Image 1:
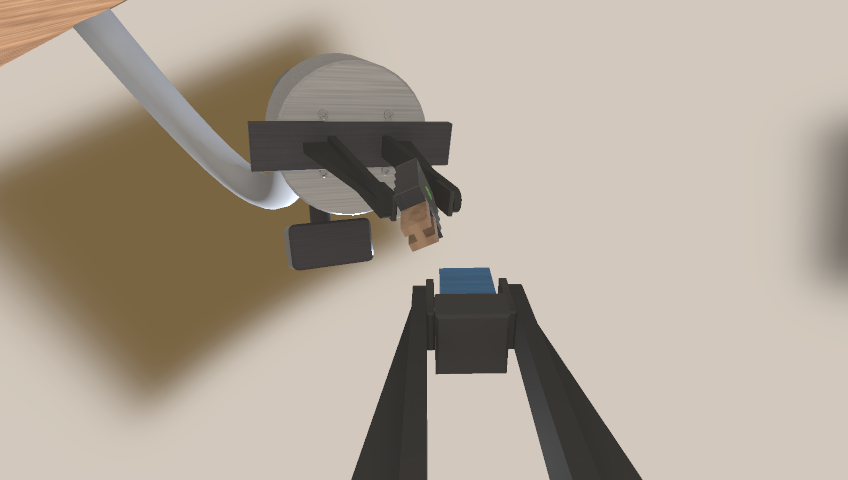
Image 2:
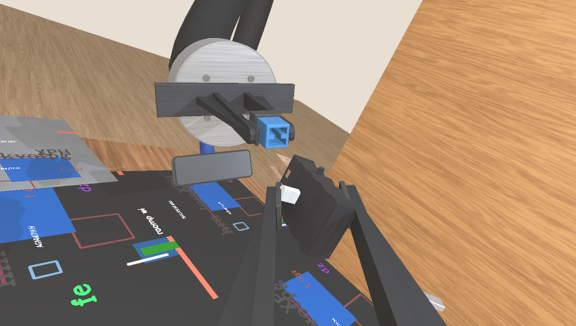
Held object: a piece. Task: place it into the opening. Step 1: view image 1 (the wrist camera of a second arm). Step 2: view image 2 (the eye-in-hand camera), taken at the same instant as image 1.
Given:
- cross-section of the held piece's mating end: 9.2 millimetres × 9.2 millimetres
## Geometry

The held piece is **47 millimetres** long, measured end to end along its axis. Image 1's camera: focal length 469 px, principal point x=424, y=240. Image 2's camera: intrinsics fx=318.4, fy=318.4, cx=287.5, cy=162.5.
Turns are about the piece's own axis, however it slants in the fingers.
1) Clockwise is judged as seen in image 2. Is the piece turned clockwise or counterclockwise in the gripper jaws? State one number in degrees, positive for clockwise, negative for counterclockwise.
29

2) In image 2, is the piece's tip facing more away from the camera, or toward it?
Away

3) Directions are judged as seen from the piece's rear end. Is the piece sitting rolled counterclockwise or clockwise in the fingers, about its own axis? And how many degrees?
29 deg clockwise
